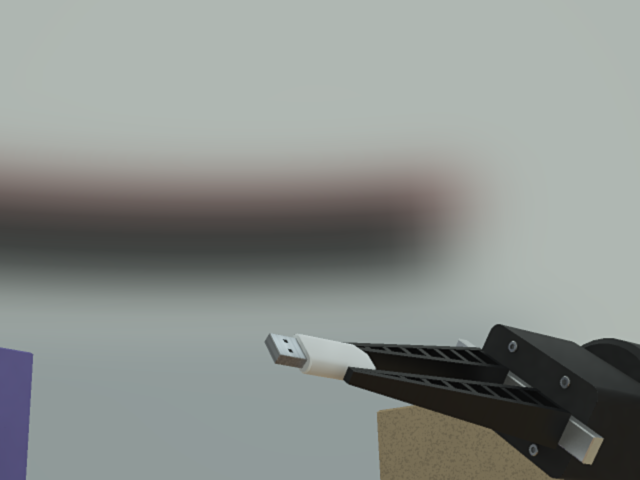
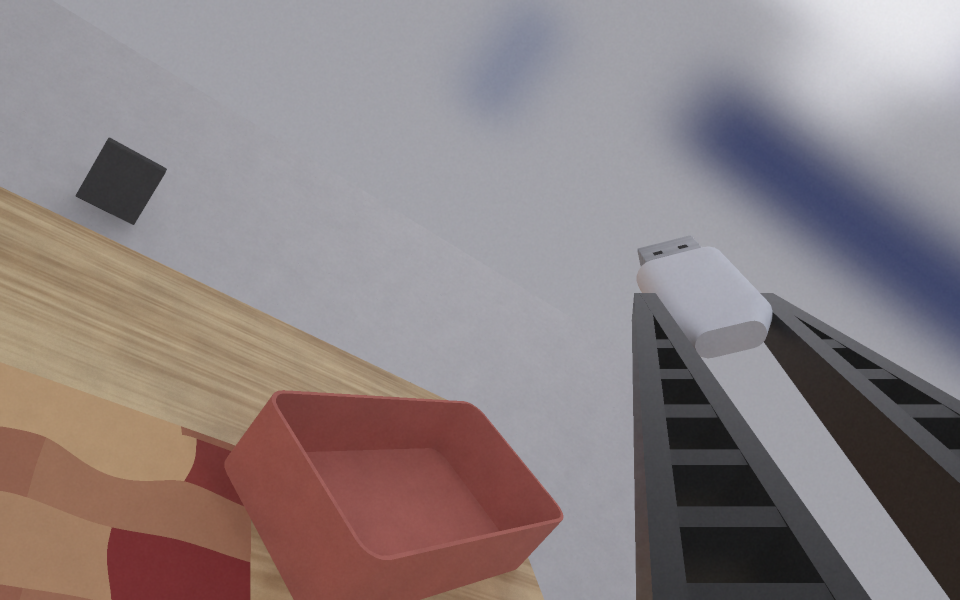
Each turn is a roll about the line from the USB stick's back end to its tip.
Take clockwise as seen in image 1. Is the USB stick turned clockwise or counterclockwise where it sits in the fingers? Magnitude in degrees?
clockwise, 15 degrees

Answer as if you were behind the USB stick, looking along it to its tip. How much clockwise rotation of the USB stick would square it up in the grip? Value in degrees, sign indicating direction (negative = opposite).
15

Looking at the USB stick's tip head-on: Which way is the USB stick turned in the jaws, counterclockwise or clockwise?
clockwise
